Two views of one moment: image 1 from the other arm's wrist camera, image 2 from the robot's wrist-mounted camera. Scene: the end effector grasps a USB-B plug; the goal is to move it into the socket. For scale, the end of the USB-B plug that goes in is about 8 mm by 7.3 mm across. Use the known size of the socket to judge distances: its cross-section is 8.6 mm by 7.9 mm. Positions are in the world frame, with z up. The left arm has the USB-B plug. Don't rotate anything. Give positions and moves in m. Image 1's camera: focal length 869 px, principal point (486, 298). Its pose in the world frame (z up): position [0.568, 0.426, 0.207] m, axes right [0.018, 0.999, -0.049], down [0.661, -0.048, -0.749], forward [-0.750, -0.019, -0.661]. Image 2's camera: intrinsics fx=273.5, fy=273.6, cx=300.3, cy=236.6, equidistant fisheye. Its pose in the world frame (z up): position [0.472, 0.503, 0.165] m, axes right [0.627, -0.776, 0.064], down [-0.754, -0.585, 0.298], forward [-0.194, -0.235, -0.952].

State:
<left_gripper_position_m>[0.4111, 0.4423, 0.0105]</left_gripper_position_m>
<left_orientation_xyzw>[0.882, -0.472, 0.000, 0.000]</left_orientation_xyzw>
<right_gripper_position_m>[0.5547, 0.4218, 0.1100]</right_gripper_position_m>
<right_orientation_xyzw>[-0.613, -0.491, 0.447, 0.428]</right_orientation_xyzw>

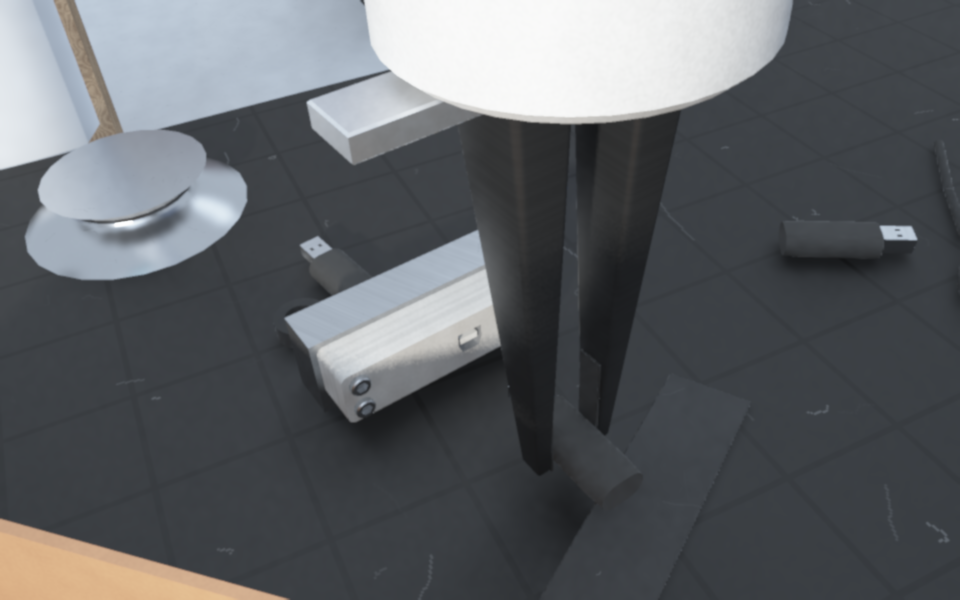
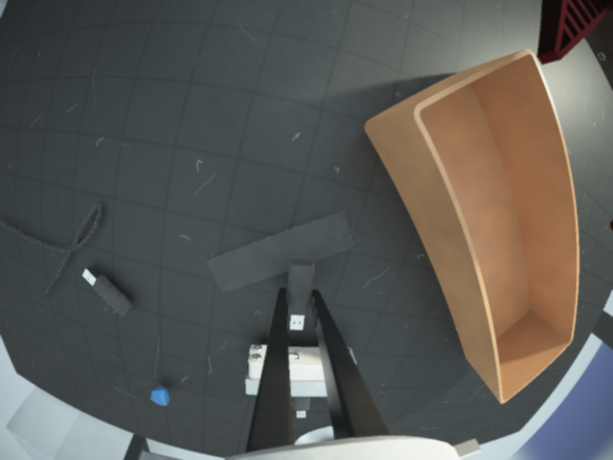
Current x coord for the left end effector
0.4111 m
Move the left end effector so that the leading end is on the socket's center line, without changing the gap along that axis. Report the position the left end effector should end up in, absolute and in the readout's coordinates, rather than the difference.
[0.4110, 0.4424, 0.0108]
